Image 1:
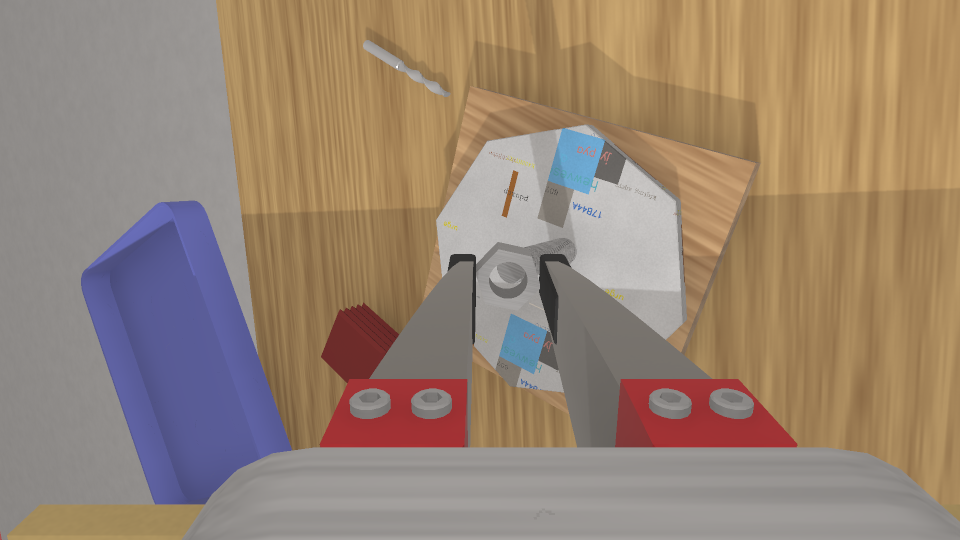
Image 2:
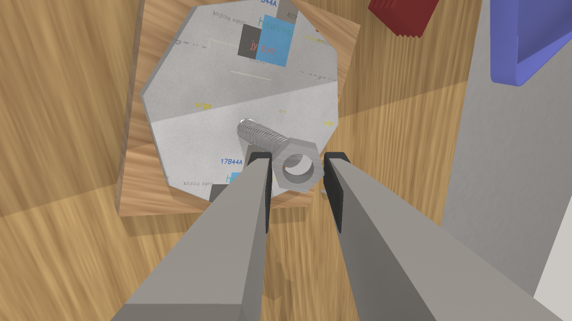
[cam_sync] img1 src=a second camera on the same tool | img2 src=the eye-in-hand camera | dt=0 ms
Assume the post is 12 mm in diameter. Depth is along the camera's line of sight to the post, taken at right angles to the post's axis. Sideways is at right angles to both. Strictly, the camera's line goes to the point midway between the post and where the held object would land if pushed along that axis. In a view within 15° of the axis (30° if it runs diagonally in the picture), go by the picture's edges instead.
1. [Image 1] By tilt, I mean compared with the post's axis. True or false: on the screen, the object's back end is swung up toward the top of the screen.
False
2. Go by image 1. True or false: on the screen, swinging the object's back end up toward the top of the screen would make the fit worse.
False
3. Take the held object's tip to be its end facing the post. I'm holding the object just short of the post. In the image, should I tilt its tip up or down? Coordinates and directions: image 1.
Down
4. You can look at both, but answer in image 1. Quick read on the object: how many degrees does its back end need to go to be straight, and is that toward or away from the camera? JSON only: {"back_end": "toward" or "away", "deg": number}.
{"back_end": "away", "deg": 29}
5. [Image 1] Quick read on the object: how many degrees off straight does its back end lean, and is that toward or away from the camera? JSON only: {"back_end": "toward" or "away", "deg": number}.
{"back_end": "toward", "deg": 29}
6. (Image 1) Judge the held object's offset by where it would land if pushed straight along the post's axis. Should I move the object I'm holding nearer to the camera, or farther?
I should move it farther.
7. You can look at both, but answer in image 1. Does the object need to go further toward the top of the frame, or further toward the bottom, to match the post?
Further toward the top
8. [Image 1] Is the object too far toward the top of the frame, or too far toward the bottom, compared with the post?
Too far toward the bottom
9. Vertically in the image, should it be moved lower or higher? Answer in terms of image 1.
Higher
